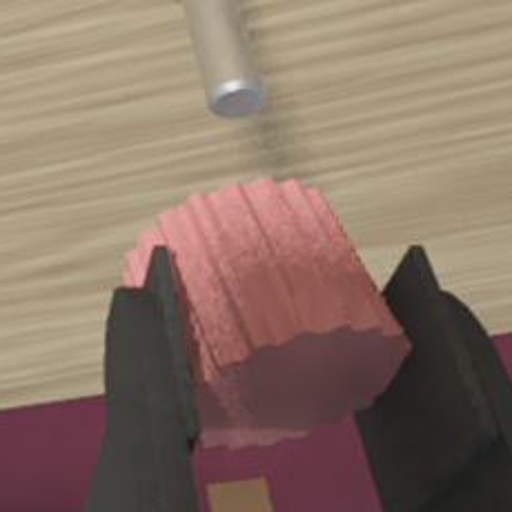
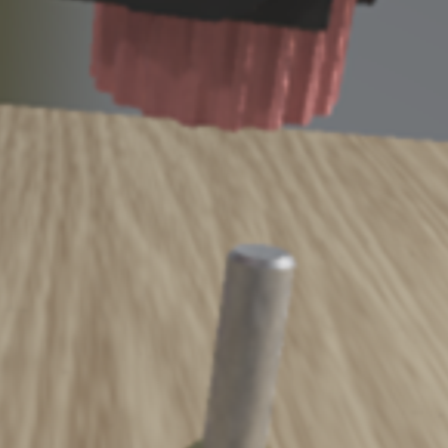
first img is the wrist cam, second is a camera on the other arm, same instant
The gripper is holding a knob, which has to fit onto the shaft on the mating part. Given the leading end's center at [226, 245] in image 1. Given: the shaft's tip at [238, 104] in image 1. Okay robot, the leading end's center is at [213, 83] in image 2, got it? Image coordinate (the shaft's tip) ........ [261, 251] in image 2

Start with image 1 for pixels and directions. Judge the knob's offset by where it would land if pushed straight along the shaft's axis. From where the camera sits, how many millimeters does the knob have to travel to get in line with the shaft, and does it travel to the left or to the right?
4.8 mm, to the right
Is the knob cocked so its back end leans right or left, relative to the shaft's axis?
right
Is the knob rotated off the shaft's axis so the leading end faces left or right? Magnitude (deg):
left, 10°
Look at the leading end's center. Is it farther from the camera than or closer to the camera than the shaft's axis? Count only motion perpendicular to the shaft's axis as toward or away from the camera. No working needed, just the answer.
farther
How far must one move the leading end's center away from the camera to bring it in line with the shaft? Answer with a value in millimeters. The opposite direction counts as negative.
-5.7
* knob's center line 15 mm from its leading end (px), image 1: [289, 383]
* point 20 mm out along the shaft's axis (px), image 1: [285, 269]
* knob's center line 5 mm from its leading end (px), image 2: [221, 25]
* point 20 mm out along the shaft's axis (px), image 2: [296, 12]
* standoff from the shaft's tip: 13.1 mm
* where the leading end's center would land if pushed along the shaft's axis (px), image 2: [195, 232]
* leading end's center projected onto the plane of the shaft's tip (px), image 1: [202, 144]
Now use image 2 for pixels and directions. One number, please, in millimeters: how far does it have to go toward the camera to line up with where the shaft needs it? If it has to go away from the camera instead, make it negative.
+4.0 mm
